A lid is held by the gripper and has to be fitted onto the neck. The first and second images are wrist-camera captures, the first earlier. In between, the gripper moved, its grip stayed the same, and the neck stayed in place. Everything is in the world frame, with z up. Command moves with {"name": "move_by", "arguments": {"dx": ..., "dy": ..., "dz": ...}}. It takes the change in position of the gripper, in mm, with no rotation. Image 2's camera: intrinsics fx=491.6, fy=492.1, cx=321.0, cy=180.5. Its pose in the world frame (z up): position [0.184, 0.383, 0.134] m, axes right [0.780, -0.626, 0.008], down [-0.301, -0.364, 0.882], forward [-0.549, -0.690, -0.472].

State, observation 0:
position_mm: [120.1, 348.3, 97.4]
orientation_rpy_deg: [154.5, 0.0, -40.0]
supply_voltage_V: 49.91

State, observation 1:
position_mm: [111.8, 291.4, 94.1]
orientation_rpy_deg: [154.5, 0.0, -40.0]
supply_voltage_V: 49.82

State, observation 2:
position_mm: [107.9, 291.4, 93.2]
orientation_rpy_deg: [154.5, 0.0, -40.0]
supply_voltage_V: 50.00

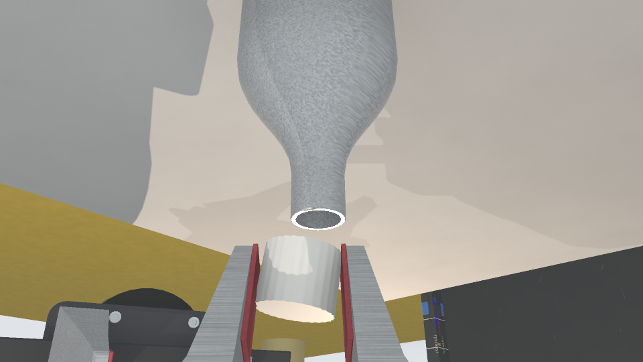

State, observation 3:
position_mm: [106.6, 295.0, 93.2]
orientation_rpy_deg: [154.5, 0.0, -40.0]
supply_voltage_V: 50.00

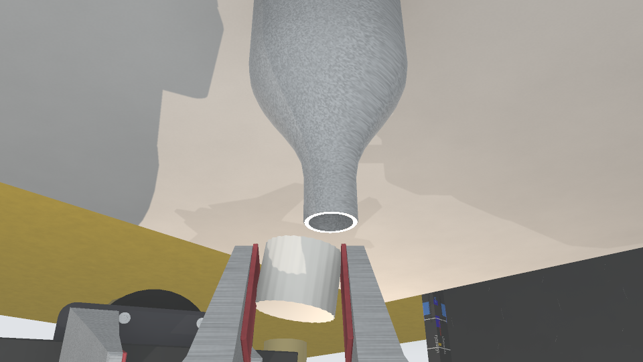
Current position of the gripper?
[106.6, 295.0, 93.2]
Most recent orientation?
[154.5, 0.0, -40.0]
